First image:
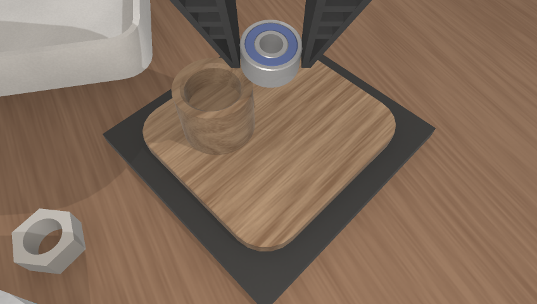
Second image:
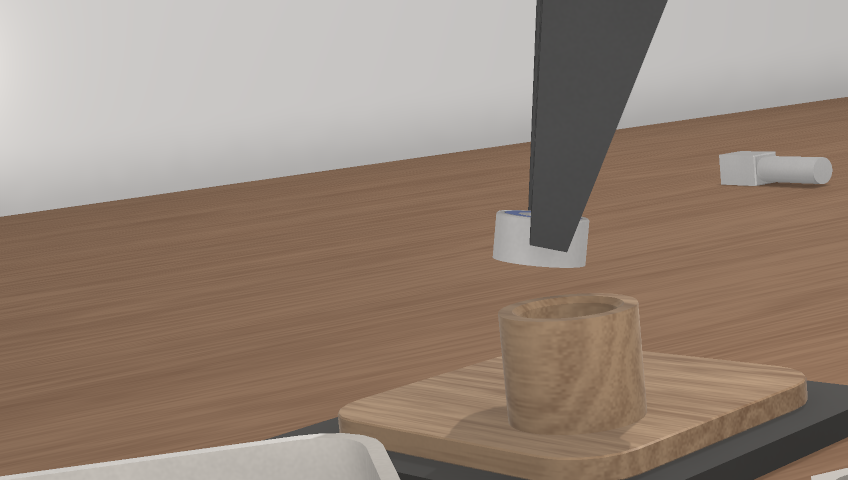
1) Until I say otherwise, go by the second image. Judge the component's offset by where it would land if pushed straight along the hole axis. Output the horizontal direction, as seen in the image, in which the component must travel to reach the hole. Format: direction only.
right

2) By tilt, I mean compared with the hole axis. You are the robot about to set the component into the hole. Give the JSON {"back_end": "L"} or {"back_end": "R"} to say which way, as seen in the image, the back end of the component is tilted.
{"back_end": "R"}

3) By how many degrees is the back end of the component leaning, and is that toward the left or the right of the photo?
10.1°, toward the right.

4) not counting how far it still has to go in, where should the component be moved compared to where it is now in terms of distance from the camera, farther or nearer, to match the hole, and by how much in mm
nearer, 16.9 mm

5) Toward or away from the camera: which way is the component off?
Away from the camera

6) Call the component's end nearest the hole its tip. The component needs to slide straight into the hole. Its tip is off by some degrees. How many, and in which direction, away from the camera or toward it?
2.5 degrees, toward the camera.

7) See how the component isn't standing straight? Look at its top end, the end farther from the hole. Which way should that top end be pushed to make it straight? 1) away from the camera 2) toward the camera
2
